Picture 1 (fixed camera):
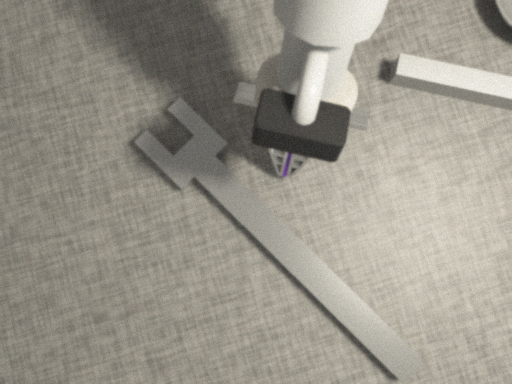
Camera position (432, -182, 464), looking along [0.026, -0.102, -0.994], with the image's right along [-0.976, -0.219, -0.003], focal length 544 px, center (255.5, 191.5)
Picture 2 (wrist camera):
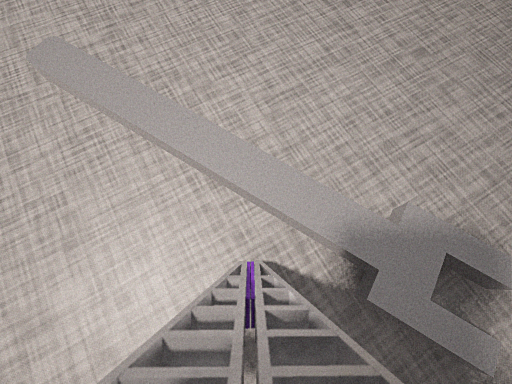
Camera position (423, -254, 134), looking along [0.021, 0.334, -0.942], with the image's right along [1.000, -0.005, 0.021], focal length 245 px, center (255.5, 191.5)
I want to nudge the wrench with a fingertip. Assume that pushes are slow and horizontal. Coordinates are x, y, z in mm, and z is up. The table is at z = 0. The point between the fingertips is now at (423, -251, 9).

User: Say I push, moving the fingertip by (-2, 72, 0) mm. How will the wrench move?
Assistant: It slides along with almost no turn.
